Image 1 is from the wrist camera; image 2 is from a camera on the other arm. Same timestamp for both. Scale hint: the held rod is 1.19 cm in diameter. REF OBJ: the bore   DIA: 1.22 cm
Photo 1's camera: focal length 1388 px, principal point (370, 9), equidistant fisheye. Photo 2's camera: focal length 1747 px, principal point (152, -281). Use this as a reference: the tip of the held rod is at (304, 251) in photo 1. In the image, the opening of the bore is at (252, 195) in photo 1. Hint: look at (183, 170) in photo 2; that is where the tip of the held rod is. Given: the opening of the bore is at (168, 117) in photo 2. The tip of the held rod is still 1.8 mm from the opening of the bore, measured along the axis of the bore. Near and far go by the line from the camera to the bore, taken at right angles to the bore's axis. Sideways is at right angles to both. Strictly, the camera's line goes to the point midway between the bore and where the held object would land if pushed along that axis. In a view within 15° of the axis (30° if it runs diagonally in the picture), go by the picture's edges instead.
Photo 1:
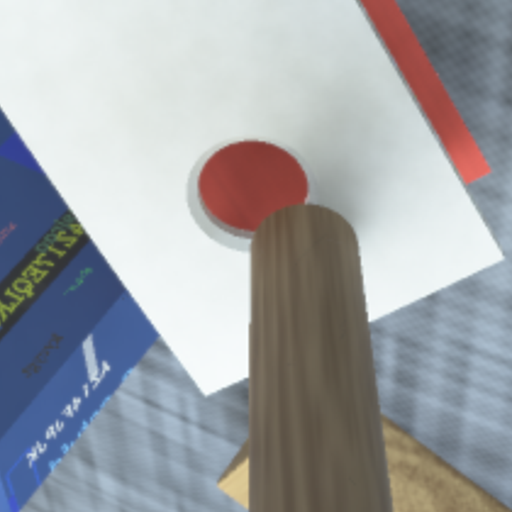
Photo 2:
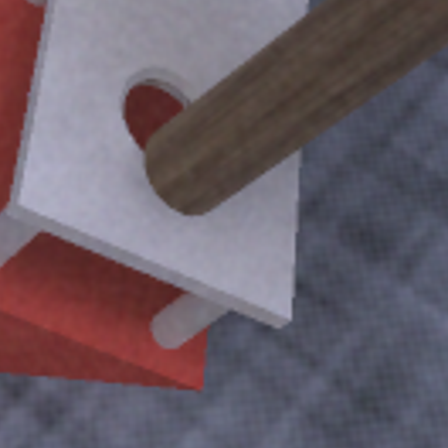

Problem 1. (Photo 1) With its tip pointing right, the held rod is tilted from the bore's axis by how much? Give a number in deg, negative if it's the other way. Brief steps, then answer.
Tip at (304, 251)
30 mm back along its center line: (314, 418)
If it were straight, that would be at (300, 418)
The difference has a component of 14.0 px right
At about 11.12 px/mm, that's 14.0 / 11.12 = 1.3 mm
Its rear end leans asin(1.3 / 30) = 2° that way, so its tip points left
=> -2

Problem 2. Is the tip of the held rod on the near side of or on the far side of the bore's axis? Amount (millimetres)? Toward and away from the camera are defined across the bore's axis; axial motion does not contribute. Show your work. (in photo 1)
Photo 1: tip at (304, 251), bore at (252, 195)
Photo 2: tip at (183, 170), bore at (168, 117)
Let g be the gap along the axis, d the offset away from photo 1's camera, and s the offset to the right in photo 1
s ≈ 6.0 mm
In photo 1 it looks 5.5 mm out along the axis: 0.47 g + 0.88 d - 0.04 s = 5.5
In photo 2 it looks -2.7 mm out along the axis: 0.68 g - 0.73 d + 0.01 s = -2.7
Solving: g = 1.9 mm, d = 5.5 mm
=> Far side, 5.5 mm

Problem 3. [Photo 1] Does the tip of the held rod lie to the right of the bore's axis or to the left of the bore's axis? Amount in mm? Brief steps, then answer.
Tip at (304, 251), bore at (252, 195)
Gap along the axis ≈ 1.8 mm
Pushed straight in, it lands at (304, 243)
Its miss has a component of 55.0 px right
Scale that way ≈ 9.19 px/mm
Offset = 55.0 / 9.19 = 6.0 mm
=> Right, 6.0 mm
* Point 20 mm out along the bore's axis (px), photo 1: (242, 293)
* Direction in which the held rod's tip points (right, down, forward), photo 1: [-0.07, -0.35, 0.93]
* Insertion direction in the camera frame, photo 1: [-0.03, -0.35, 0.94]
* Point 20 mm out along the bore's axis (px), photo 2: (253, 42)
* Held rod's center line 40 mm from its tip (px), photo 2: (382, 24)
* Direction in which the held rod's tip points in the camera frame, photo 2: [-0.54, 0.56, 0.62]
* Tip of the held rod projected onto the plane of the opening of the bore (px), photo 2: (176, 176)
